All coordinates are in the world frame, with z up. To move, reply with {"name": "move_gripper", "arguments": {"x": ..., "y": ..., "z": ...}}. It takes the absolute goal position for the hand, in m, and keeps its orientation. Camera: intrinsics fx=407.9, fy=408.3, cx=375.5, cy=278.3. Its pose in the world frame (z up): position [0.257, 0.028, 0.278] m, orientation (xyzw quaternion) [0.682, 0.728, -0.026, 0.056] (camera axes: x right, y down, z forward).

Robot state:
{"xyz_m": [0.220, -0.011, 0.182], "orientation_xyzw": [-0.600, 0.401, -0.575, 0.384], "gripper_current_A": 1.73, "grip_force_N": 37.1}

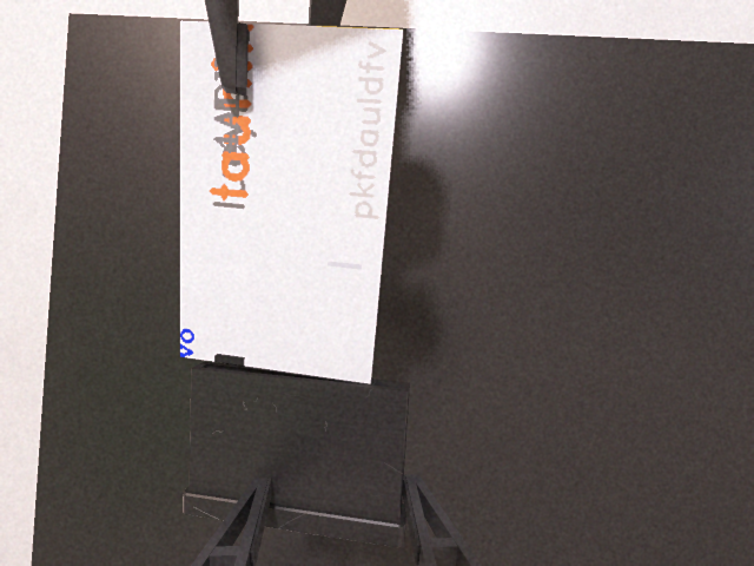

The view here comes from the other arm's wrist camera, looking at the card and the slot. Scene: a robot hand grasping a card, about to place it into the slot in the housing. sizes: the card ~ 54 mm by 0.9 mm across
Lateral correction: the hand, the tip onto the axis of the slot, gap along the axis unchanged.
{"name": "move_gripper", "arguments": {"x": 0.220, "y": -0.004, "z": 0.181}}
